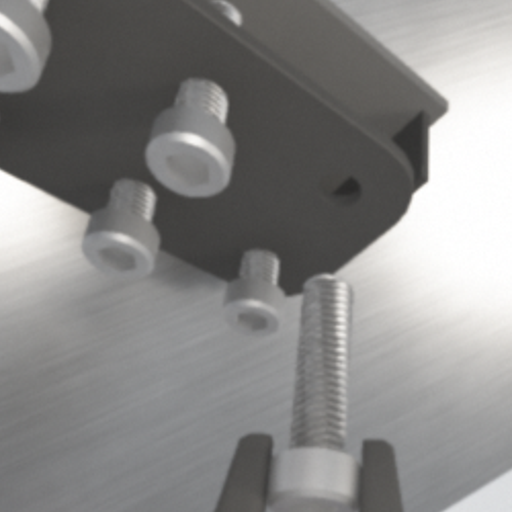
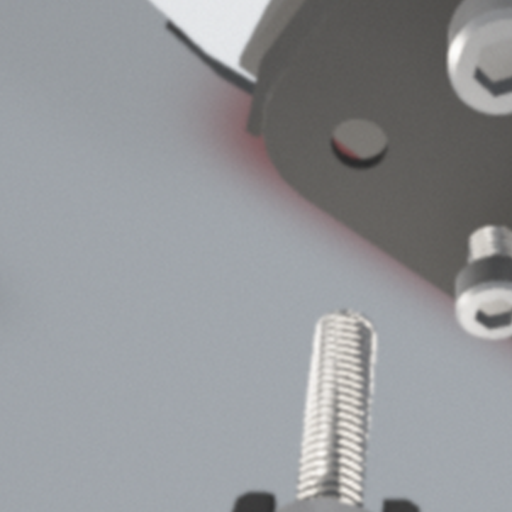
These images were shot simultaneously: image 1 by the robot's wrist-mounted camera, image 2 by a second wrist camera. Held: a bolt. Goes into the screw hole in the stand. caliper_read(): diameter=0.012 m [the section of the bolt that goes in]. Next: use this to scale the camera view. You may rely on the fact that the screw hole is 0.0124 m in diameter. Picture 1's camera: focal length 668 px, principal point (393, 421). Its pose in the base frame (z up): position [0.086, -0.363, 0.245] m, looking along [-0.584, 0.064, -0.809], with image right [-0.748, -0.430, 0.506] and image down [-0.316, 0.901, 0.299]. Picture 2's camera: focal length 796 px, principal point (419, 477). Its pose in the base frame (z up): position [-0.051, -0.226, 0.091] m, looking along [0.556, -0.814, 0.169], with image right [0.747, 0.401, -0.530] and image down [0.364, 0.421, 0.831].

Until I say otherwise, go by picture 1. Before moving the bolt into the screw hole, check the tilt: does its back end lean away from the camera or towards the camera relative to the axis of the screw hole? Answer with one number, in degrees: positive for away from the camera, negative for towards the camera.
0.0
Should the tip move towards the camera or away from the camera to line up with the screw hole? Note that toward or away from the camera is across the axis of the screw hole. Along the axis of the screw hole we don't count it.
away
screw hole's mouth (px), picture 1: (339, 190)
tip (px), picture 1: (328, 289)
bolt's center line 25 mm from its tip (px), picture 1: (321, 381)
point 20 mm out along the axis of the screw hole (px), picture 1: (334, 245)
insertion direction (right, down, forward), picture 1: [0.02, -0.89, 0.45]
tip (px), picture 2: (346, 329)
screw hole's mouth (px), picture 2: (359, 145)
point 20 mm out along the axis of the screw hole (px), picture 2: (353, 205)
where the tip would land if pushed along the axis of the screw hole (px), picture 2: (358, 188)
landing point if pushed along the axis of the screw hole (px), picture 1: (339, 157)
